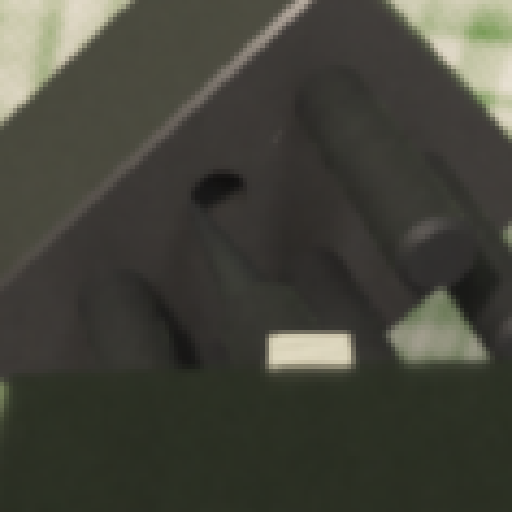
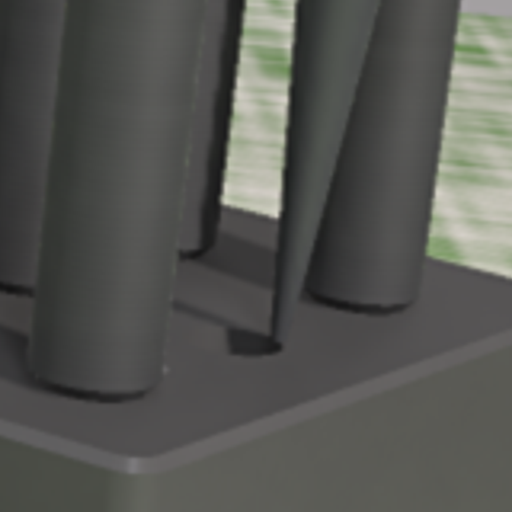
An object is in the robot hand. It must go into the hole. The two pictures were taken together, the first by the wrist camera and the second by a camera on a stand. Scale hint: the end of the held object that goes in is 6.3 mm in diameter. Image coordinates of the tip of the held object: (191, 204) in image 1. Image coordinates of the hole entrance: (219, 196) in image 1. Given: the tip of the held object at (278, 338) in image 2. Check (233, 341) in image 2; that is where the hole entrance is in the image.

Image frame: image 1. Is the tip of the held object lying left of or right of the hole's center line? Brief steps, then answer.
Tip at (191, 204), hole at (219, 196)
Gap along the axis ≈ 0.2 mm
Pushed straight in, it lands at (191, 202)
Its miss has a component of 27.8 px left
Scale that way ≈ 8.4 px/mm
Offset = 27.8 / 8.4 = 3.3 mm
Answer: Left
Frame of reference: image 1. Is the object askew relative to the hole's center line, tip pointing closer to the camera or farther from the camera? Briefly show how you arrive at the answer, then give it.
If it were straight, the object would be seen about 35° from end-on
It's seen about 28° from end-on
Its back end leans 35 - 28 = 7° closer to the camera, so its tip points farther from the camera
Answer: Farther
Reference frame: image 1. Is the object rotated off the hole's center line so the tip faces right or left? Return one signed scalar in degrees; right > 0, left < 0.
-3
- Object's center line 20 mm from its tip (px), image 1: (236, 278)
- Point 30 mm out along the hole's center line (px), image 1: (293, 345)
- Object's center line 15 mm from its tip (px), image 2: (312, 140)
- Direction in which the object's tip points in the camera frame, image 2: [-0.13, 0.91, 0.39]
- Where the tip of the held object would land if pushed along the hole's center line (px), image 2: (277, 341)
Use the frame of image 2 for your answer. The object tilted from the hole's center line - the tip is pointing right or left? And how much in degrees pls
2° left
